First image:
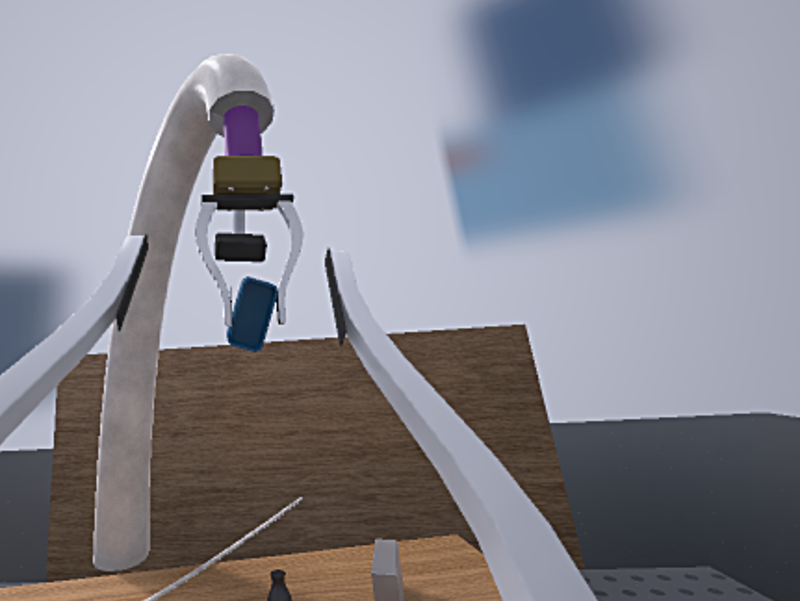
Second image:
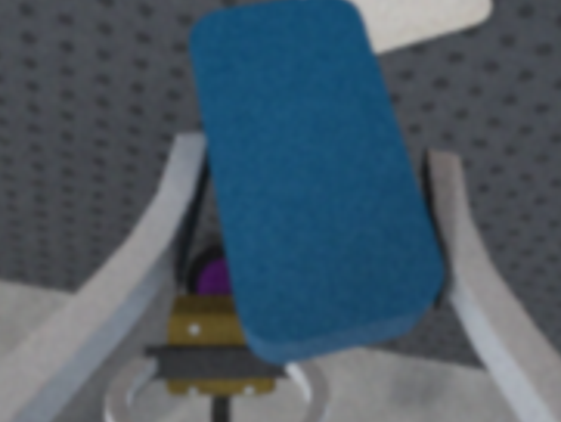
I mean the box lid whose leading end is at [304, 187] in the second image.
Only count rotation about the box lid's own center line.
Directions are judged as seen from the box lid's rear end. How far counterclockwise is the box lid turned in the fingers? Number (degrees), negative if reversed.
17

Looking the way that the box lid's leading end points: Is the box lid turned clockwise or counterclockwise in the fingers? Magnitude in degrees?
17° counterclockwise

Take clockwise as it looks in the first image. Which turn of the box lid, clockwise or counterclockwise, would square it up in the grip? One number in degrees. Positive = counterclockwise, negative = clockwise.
17
